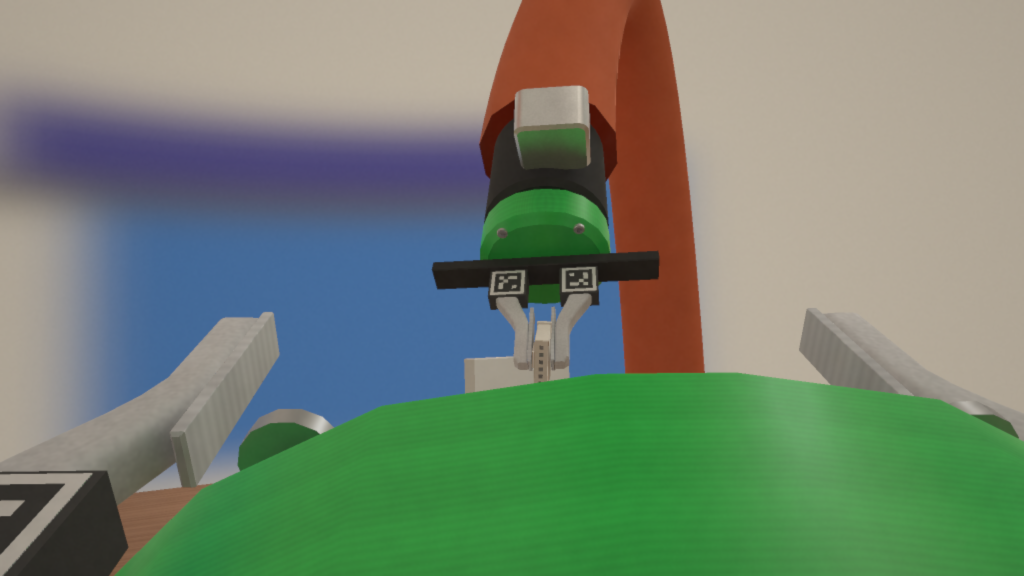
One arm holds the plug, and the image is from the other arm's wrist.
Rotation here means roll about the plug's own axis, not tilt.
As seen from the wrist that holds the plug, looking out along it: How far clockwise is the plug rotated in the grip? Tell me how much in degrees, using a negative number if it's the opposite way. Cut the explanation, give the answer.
-5
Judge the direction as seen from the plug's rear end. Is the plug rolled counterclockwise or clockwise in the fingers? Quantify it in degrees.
counterclockwise, 5°
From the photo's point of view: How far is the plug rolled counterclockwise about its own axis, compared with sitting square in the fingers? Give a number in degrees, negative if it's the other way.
-5
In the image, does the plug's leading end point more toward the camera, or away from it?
toward
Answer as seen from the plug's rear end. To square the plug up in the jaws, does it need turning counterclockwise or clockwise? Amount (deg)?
clockwise, 5°
